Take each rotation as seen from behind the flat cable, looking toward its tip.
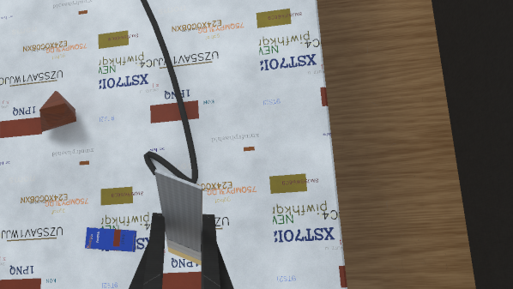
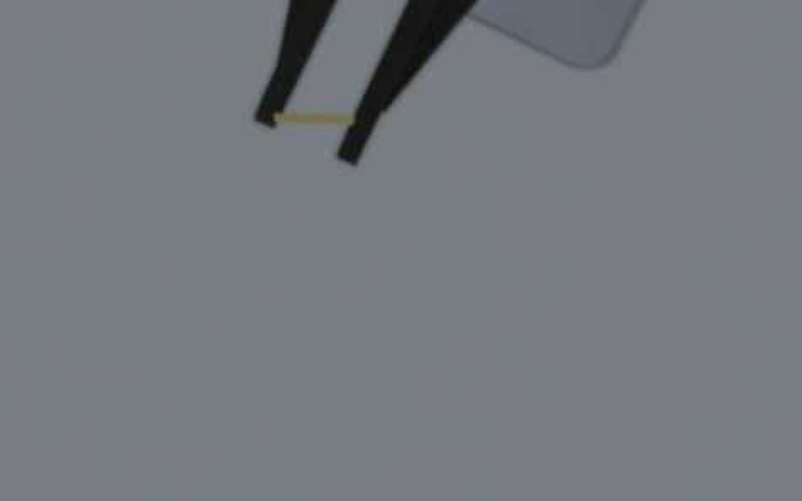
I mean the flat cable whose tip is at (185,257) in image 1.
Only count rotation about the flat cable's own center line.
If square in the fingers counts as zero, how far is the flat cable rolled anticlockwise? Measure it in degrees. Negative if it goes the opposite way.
-22
